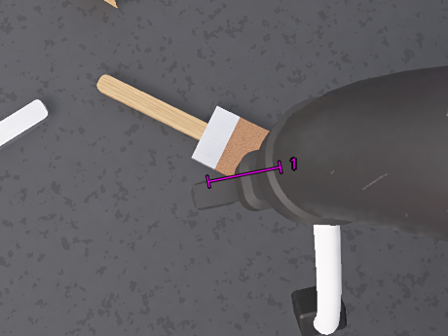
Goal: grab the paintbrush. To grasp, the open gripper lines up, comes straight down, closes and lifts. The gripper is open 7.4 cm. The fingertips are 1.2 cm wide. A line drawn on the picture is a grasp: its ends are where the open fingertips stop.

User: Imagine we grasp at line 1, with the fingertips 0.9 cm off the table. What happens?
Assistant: It slips out as the fingers close.
